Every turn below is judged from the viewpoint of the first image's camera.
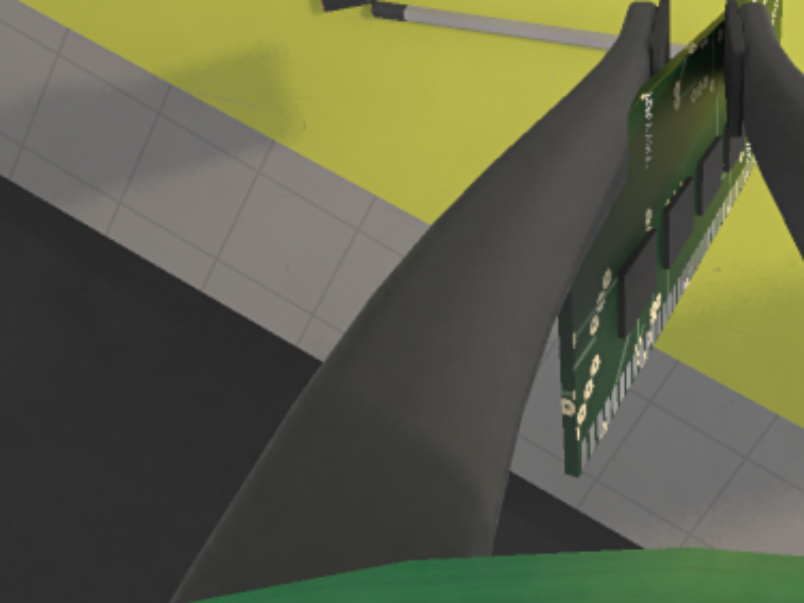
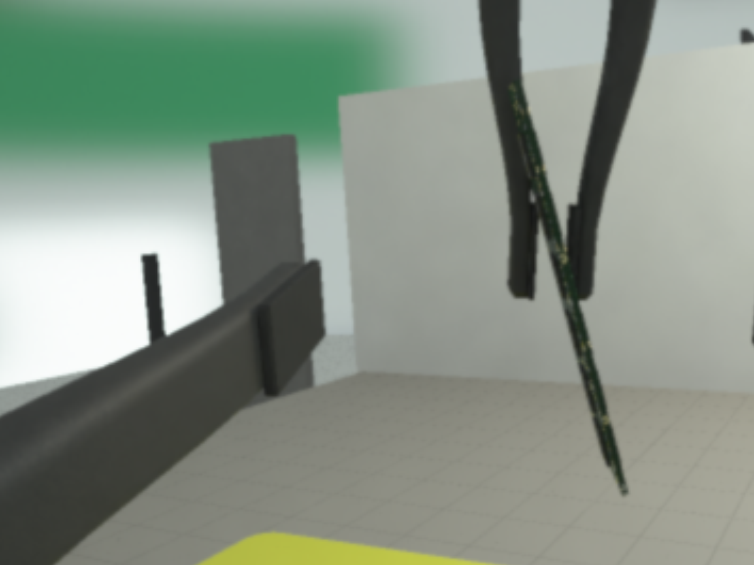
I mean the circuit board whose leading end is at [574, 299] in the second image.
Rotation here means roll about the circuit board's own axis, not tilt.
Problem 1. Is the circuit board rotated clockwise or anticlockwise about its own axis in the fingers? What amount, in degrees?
18° clockwise
